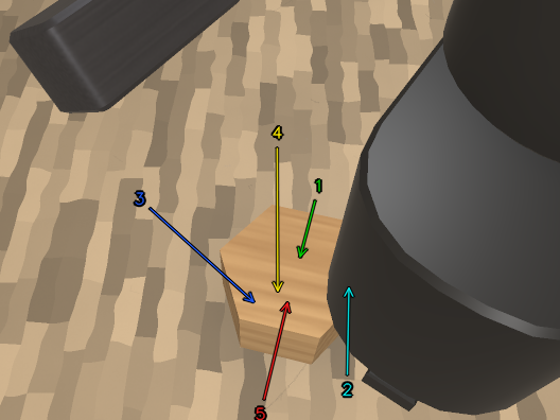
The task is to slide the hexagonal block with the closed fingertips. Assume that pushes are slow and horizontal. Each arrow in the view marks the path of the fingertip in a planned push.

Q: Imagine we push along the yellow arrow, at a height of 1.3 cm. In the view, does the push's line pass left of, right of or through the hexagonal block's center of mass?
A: Left of it

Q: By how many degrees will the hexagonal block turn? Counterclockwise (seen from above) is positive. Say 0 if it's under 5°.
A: 23
